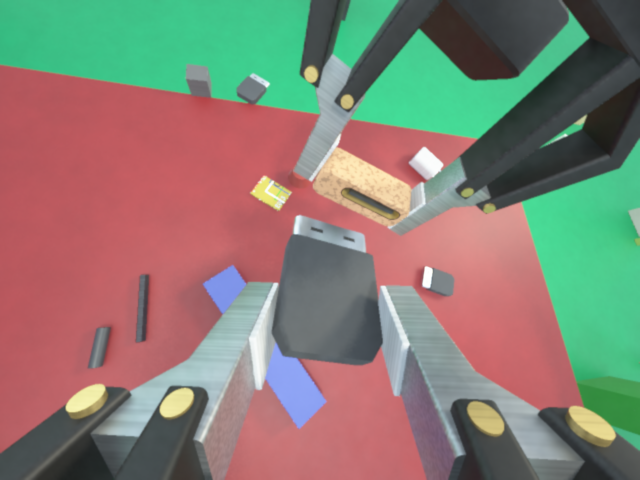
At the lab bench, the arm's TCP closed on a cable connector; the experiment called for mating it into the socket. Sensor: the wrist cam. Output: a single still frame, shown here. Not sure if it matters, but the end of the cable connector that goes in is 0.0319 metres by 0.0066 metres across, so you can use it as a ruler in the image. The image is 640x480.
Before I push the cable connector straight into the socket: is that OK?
Not yet. Tilt the cable connector's back end 13° left and 9° to the far side, pivoting on its leading end. Shift the cable connector 15 mm right and 10 mm to the far side. Then push it straight in.

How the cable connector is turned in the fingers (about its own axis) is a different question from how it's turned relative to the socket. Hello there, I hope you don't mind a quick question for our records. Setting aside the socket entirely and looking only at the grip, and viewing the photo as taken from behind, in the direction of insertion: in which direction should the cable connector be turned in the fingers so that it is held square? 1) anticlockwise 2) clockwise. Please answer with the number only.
1

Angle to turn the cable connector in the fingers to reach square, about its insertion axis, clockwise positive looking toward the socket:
-23°
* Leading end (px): (330, 229)
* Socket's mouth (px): (370, 204)
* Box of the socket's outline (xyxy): [340, 186, 401, 220]
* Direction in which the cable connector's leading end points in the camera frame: [0.04, -0.78, 0.62]
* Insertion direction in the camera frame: [0.27, -0.83, 0.48]
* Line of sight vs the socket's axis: 50°
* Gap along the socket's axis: 26 mm
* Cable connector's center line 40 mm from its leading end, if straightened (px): (301, 324)
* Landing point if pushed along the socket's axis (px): (343, 184)
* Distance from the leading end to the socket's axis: 18 mm
